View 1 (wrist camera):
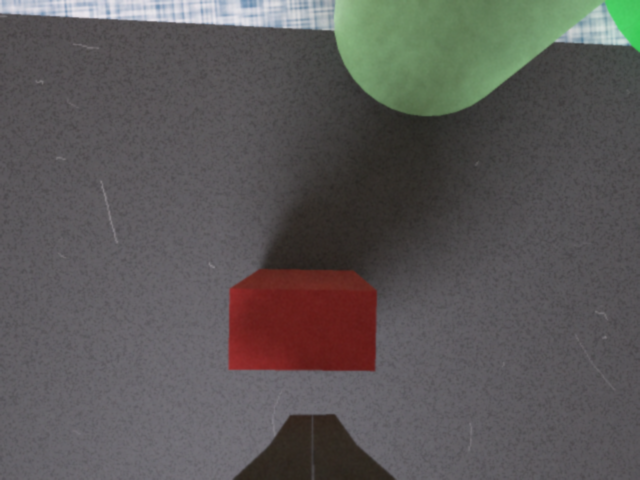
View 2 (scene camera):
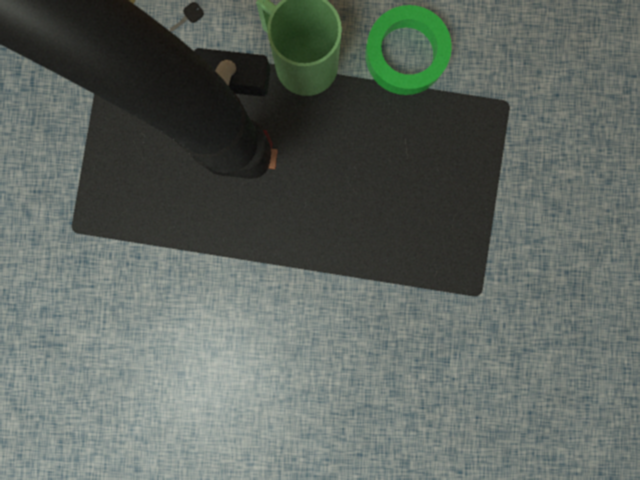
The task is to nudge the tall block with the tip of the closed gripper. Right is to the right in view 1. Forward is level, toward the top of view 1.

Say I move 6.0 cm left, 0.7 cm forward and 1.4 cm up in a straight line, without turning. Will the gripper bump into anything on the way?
No
